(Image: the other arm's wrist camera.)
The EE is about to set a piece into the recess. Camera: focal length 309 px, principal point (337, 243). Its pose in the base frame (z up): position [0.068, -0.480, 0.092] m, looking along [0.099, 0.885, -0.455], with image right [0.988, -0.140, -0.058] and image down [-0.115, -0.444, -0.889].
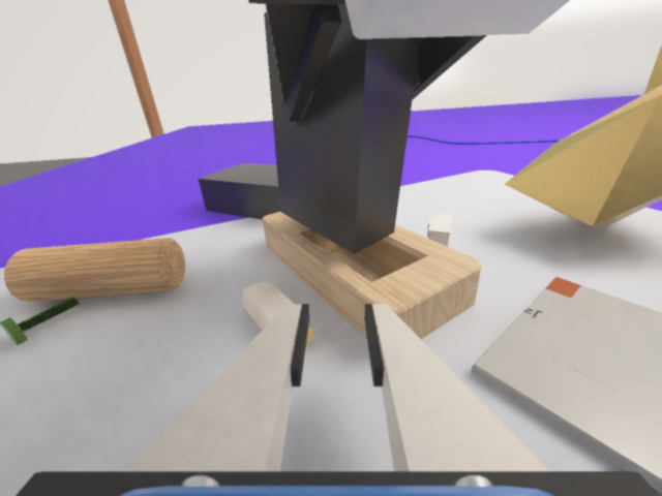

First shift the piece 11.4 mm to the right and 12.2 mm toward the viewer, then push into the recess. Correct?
No. Swing the piece's top 4° to the left and 5° away from the viewer, pivoting on its tip. Roll it 9° clockwise, as seen from its top. Then make that move, and guide it straight in.
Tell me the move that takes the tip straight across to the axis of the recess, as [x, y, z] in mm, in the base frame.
[9.6, -13.7, 0.0]
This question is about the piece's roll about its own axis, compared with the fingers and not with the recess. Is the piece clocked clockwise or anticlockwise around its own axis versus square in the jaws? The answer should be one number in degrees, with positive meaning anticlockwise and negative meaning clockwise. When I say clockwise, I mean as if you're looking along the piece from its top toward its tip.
22
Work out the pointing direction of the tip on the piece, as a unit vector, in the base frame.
[-0.07, 0.09, -0.99]
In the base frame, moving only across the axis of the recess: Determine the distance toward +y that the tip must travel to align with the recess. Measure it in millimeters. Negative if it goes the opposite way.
-13.7
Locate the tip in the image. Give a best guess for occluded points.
(334, 222)
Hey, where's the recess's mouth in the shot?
(357, 243)
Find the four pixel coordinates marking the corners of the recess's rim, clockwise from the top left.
(303, 233), (348, 218), (422, 255), (371, 278)
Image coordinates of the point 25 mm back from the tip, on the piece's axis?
(335, 177)
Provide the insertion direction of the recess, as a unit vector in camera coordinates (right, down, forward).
[0.06, 0.89, 0.46]
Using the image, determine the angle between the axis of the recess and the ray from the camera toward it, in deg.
63
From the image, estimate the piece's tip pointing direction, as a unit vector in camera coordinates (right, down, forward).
[-0.02, 0.85, 0.53]
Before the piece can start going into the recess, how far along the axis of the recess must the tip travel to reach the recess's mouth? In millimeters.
6.5 mm
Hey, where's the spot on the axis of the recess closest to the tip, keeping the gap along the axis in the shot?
(357, 231)
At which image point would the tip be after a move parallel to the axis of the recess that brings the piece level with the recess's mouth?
(335, 234)
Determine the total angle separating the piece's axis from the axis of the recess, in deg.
6
